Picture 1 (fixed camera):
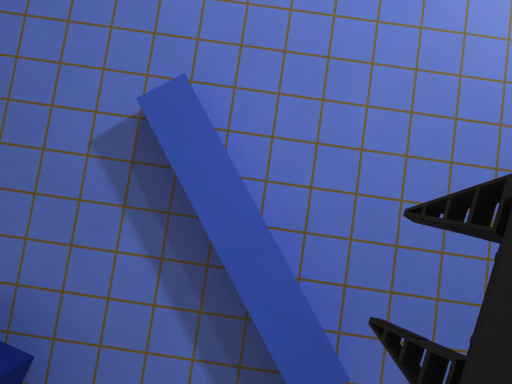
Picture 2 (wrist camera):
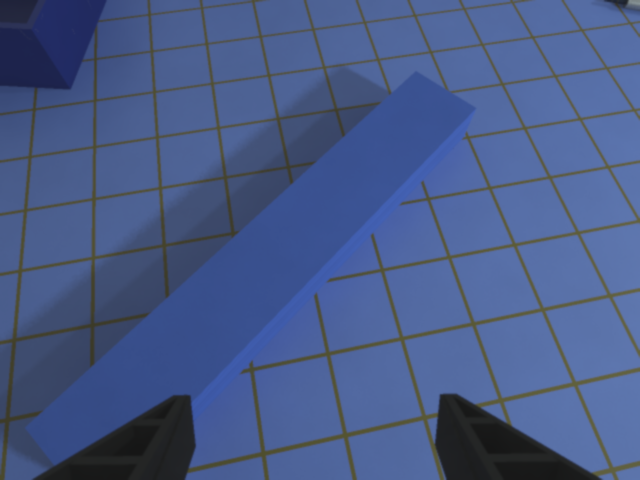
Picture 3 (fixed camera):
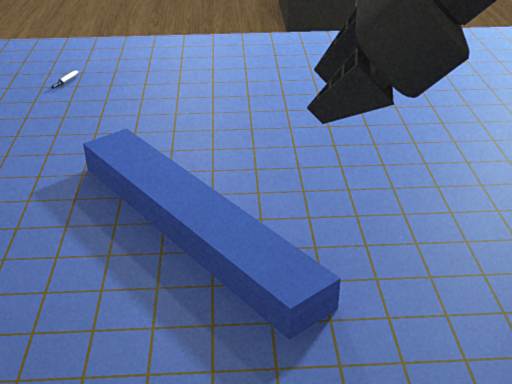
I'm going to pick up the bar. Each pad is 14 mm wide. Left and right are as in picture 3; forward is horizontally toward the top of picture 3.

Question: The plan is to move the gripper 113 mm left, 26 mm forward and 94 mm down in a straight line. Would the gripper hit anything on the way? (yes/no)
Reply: yes
